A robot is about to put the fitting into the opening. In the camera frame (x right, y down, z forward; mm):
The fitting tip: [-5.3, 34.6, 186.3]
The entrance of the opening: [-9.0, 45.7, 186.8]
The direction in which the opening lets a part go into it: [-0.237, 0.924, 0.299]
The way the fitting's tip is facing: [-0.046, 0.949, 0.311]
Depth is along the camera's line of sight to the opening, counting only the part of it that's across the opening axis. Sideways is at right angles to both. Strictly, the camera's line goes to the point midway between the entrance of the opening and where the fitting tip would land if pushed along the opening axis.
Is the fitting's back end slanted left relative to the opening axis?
yes
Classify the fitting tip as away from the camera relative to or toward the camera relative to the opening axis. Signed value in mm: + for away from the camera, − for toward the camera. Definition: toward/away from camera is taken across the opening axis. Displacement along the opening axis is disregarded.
3
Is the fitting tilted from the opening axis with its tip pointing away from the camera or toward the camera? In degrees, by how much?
away, 1°
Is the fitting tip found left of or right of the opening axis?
right
